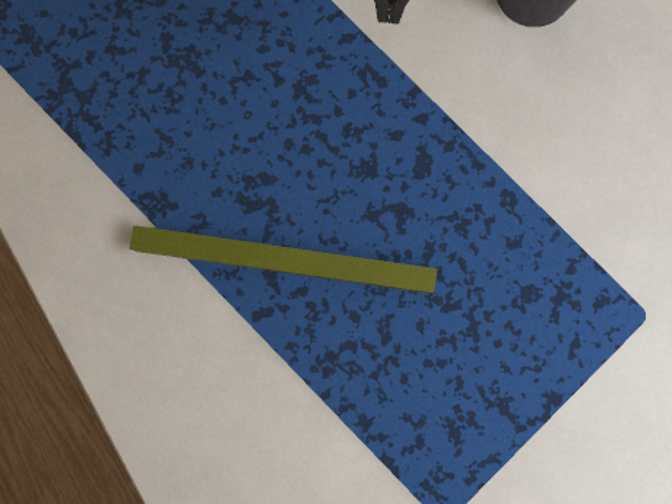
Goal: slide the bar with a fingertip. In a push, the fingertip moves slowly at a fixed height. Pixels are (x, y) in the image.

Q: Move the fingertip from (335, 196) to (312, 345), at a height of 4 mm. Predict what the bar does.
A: It slides, and turns clockwise by about 35° (seen from above).
